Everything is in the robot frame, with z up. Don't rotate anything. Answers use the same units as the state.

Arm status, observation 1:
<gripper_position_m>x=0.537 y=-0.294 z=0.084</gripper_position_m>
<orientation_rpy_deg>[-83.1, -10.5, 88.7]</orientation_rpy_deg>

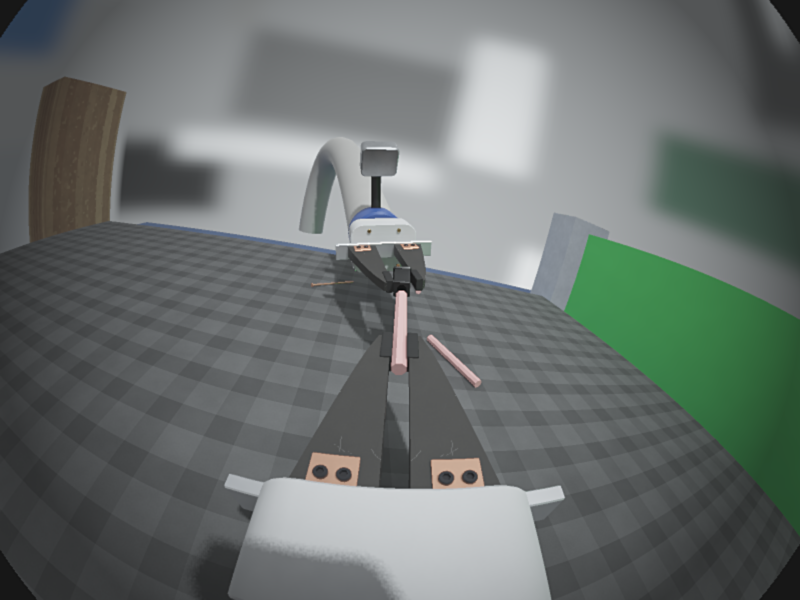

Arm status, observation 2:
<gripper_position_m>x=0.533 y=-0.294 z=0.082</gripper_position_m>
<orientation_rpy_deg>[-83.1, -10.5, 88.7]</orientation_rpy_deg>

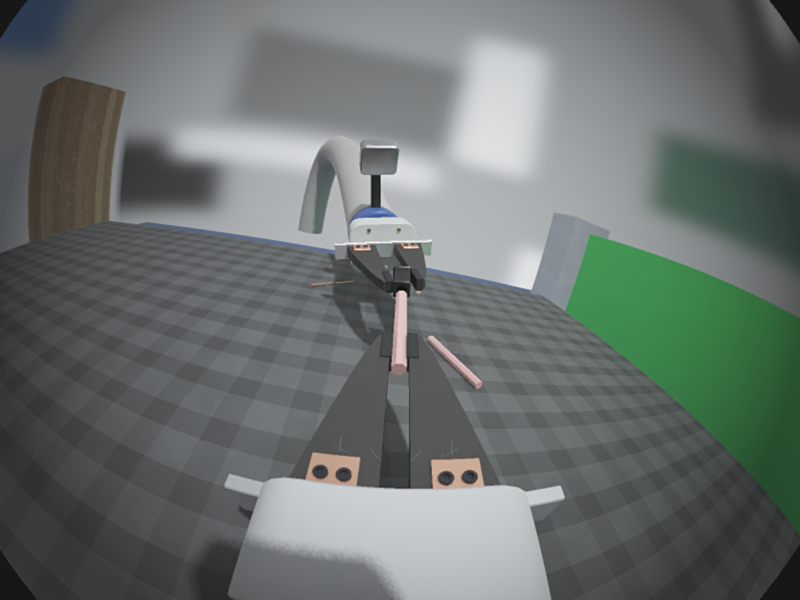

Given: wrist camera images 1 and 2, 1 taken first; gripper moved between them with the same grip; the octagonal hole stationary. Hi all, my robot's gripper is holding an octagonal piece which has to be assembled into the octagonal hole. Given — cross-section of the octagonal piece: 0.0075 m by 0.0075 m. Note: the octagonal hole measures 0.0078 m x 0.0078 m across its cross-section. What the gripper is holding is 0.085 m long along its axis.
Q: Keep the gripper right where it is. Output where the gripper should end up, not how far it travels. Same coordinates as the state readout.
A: x=0.533 y=-0.294 z=0.082
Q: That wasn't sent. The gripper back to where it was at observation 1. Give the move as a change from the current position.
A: x=0.004 y=0.000 z=0.002
